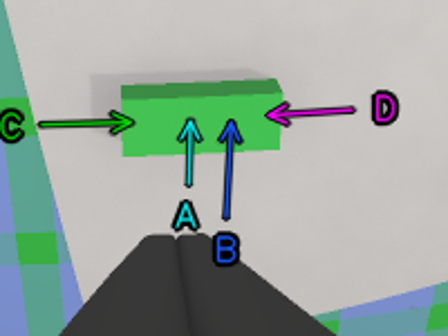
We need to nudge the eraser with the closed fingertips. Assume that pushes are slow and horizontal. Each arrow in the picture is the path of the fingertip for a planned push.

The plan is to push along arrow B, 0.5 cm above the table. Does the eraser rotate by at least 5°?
Yes.
